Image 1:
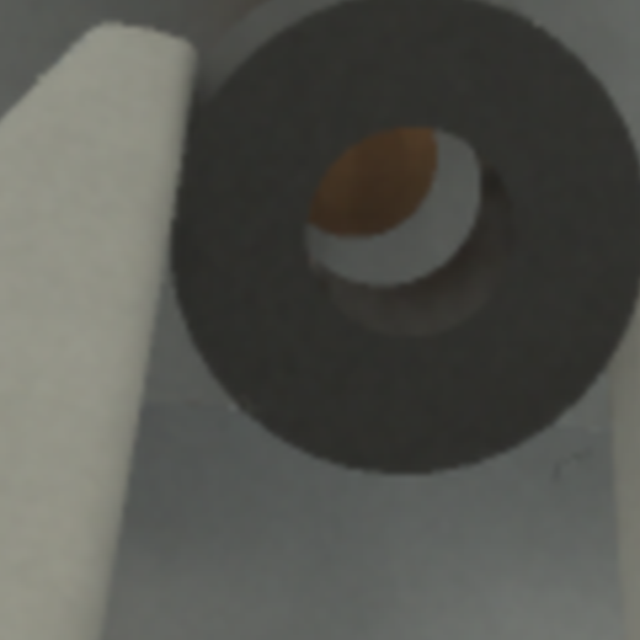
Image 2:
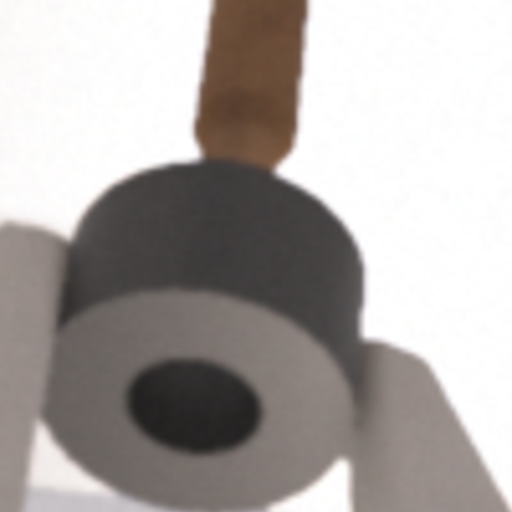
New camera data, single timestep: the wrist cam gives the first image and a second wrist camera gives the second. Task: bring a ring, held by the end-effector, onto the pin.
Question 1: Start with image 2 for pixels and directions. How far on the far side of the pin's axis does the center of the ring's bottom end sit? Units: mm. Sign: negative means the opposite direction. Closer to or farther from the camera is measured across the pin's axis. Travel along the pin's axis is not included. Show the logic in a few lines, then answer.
Leading end at x=218, y=268, pin at x=243, y=147
Gap along the axis ≈ 11.3 mm
Pushed straight on, it lands at x=232, y=153
Its miss has a component of 7.8 px to the far side
Scale that way ≈ 11.2 px/mm
Offset = 7.8 / 11.2 = 0.7 mm
=> +0.7
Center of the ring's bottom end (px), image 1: x=384, y=188
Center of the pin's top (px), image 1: x=357, y=162
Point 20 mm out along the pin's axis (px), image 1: x=377, y=238
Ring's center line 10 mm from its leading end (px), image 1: x=406, y=224
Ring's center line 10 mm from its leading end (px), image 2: x=198, y=382
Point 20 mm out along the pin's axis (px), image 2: x=218, y=358
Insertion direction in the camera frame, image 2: [0.06, -0.57, 0.82]
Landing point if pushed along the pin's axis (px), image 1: x=372, y=148
